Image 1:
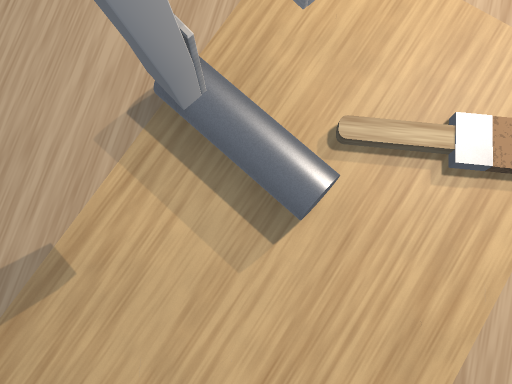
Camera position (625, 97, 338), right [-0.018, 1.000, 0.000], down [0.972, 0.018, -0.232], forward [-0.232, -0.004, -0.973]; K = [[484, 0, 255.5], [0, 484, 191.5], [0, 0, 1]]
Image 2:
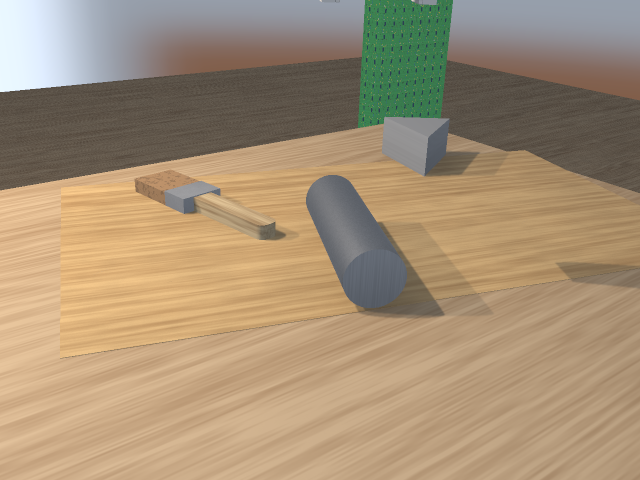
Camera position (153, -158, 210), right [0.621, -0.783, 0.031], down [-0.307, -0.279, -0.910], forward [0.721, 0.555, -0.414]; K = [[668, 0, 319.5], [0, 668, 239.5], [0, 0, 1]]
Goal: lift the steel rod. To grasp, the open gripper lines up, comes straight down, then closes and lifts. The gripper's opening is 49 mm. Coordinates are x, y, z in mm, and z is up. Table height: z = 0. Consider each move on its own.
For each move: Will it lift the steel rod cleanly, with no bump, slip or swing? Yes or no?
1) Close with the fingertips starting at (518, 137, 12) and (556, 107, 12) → No
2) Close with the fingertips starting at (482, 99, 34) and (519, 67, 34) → No
